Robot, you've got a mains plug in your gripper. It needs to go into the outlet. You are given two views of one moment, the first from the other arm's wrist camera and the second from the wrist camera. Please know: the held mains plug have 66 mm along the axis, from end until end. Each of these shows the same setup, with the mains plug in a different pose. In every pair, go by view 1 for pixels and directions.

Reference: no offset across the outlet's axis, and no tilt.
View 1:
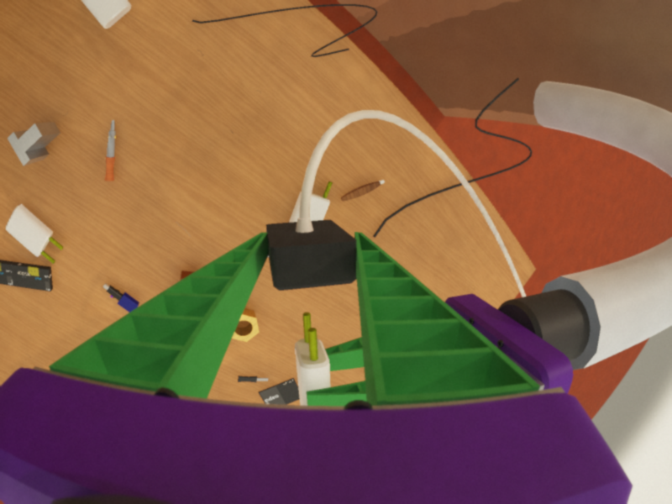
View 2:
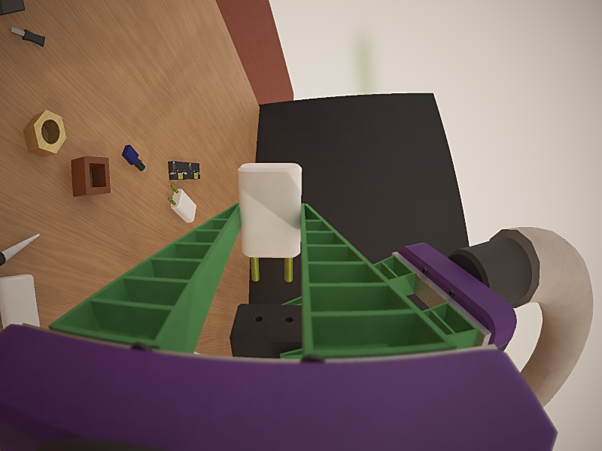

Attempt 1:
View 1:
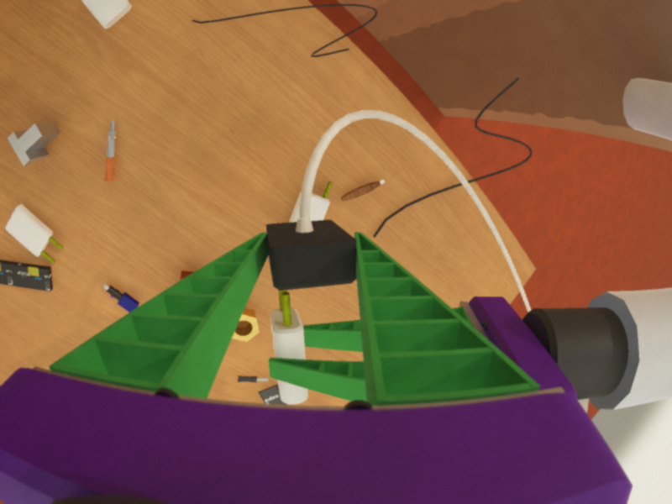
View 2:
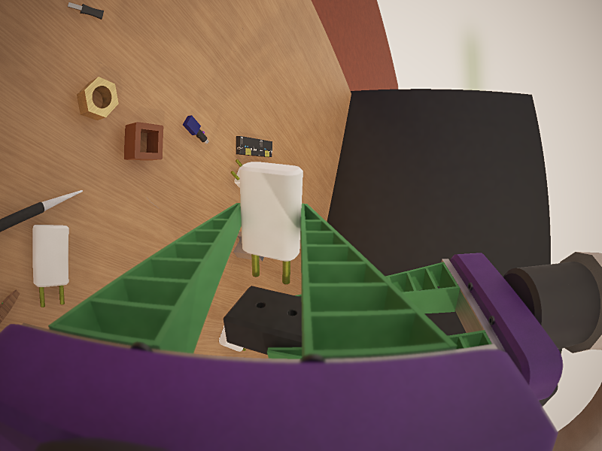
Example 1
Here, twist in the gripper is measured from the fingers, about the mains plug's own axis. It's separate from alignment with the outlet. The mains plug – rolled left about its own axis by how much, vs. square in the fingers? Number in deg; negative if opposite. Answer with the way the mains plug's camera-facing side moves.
-20
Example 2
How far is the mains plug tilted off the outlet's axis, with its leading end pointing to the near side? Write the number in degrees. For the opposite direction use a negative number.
-1
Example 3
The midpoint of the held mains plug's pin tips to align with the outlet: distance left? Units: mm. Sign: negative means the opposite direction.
-12.2
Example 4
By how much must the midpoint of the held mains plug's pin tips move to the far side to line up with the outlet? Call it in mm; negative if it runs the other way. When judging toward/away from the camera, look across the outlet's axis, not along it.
-6.8
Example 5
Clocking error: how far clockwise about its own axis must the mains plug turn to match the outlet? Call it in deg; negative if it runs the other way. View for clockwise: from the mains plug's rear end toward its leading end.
-1
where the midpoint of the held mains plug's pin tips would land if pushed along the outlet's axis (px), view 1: (281, 266)

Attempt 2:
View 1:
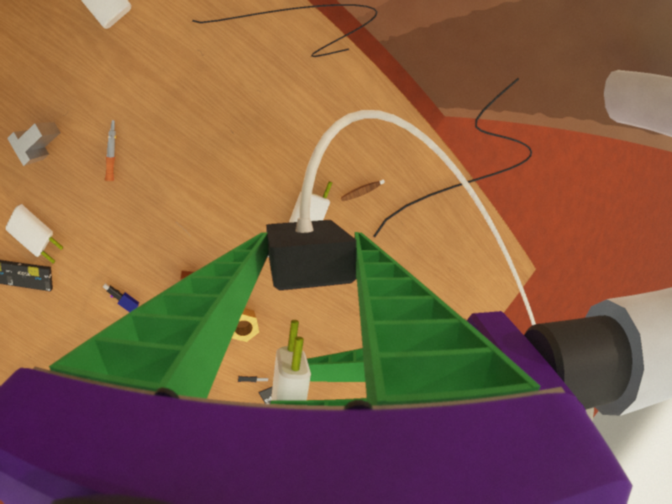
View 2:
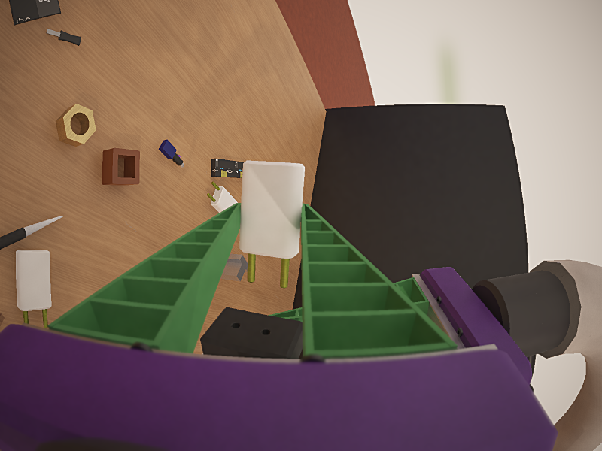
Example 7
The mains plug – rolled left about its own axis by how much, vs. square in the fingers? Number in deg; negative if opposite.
-14
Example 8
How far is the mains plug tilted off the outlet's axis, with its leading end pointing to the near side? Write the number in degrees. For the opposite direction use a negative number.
-2
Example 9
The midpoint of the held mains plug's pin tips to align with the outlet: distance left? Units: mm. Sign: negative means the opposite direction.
-6.4
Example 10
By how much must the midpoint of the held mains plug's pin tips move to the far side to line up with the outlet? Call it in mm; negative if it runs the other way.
+9.4
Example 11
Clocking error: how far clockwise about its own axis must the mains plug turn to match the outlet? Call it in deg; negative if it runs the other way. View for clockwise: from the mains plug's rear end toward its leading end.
+1
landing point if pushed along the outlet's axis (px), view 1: (293, 275)

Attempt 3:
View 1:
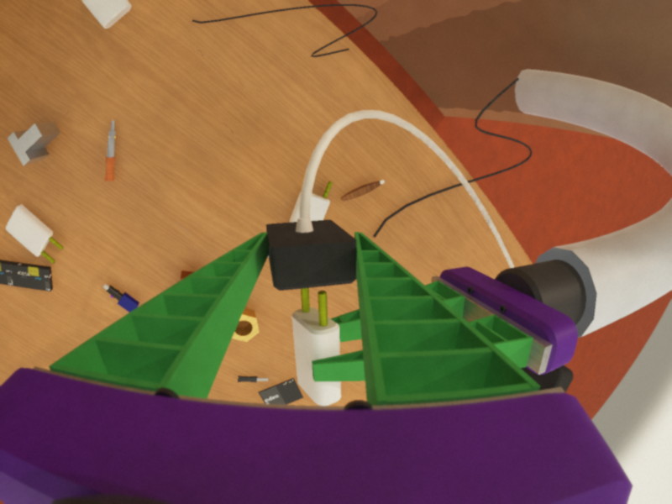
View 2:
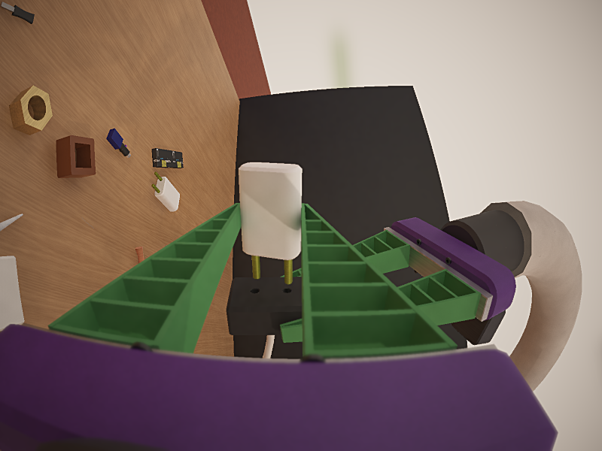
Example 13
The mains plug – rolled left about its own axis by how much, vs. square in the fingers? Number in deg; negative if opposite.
-15
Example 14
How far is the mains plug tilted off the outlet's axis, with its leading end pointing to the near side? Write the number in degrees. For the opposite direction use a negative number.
0
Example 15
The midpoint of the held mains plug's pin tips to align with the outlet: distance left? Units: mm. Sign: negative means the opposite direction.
+2.8
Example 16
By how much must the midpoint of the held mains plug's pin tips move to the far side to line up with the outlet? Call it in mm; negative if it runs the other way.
+0.6
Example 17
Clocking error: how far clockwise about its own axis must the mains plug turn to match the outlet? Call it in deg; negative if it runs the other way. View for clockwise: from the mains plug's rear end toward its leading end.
-19
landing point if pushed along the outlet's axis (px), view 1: (312, 269)

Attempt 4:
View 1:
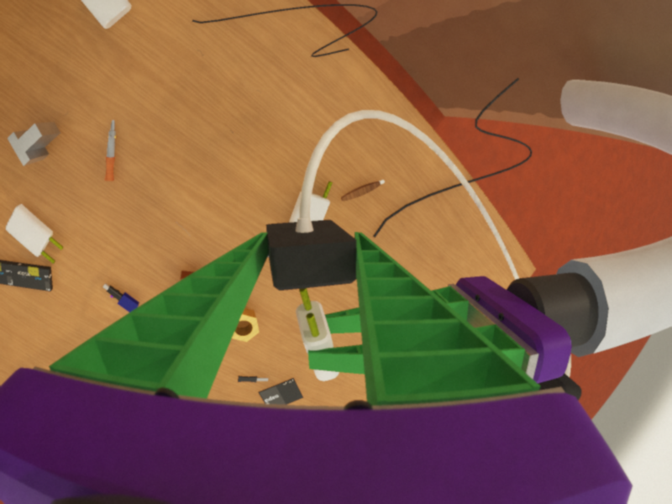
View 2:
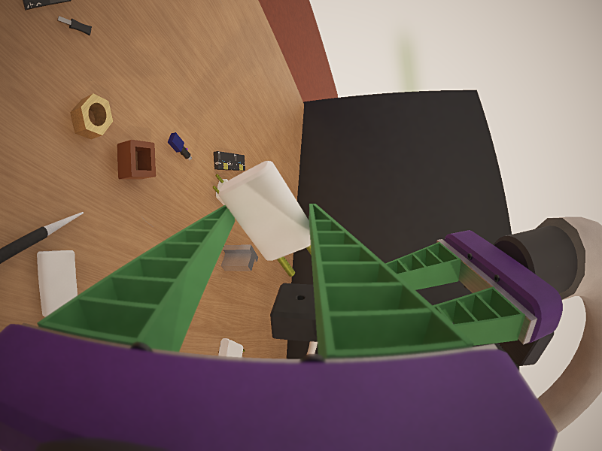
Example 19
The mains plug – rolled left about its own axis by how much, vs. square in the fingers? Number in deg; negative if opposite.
-5
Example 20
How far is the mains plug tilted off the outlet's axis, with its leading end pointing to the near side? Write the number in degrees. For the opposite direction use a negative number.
+28
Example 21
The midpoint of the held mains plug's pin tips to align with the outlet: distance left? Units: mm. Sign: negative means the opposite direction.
-1.0
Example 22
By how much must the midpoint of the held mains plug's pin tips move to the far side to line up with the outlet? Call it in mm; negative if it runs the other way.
-5.6
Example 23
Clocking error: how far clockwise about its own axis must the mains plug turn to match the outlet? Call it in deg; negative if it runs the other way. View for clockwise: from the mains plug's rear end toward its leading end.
0
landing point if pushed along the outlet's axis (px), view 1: (304, 265)

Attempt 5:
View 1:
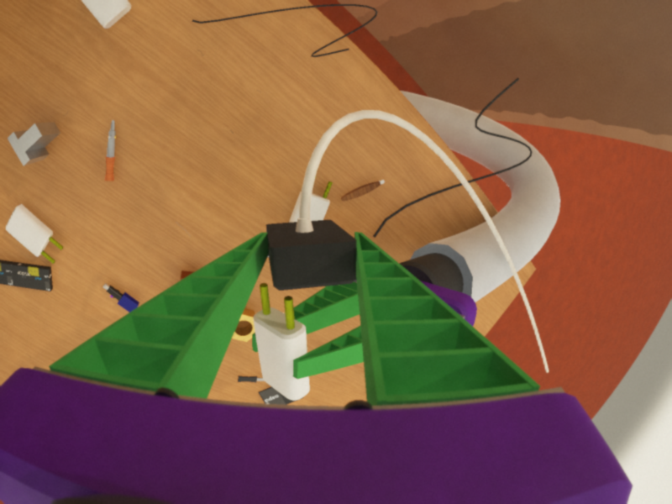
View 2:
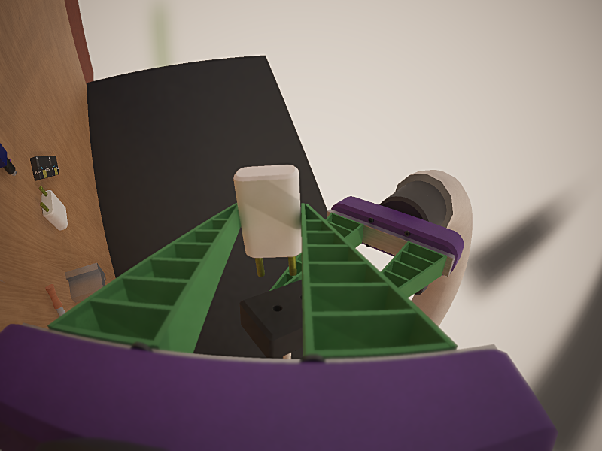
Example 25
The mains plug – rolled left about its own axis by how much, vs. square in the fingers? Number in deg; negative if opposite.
0
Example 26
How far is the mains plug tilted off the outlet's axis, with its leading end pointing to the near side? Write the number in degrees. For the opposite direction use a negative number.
+9
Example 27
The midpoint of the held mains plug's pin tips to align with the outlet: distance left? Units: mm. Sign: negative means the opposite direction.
-16.0
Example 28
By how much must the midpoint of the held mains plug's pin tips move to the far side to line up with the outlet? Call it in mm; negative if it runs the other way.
+1.7
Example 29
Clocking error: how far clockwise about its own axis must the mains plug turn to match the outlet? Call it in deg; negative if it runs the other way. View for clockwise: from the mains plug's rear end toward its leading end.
-36
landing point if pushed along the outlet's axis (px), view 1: (273, 272)
